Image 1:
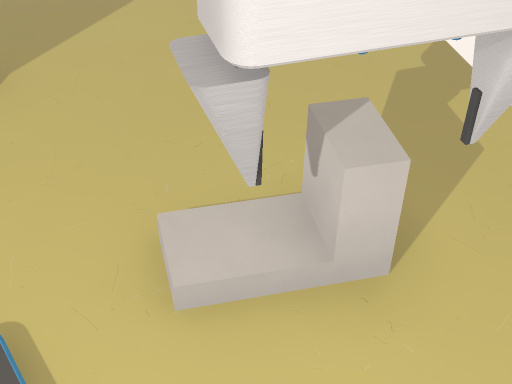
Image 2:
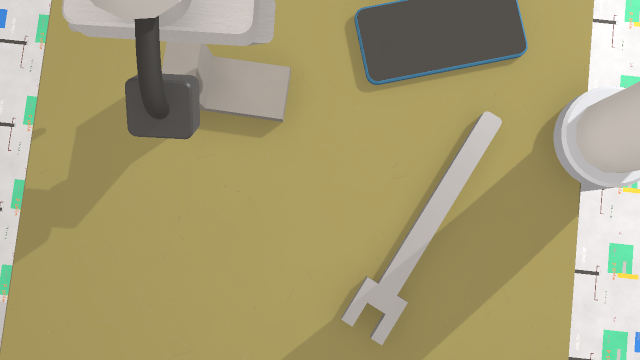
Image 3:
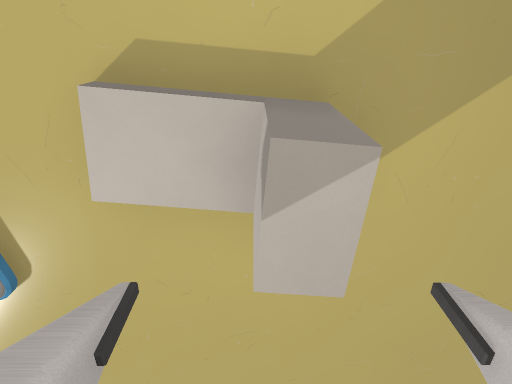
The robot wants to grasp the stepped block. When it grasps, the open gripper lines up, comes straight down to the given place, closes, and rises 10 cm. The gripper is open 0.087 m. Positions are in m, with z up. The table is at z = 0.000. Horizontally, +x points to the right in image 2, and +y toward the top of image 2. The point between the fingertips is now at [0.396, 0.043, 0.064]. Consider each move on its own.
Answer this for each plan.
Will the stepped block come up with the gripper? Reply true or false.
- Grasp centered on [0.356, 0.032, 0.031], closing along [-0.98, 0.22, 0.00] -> false
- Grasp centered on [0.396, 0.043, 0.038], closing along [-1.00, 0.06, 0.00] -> true
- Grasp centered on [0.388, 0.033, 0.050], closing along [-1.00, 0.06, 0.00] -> true
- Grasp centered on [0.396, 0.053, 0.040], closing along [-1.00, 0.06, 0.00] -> false
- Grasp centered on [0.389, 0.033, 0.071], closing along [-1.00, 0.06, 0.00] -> false
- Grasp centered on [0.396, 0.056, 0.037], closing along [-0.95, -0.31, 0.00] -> false
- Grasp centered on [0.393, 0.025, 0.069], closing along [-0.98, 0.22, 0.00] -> false
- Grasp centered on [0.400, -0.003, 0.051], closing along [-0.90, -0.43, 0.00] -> false
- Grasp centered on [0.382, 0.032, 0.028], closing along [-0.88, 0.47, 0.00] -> true
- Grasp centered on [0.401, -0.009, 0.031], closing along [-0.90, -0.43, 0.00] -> false
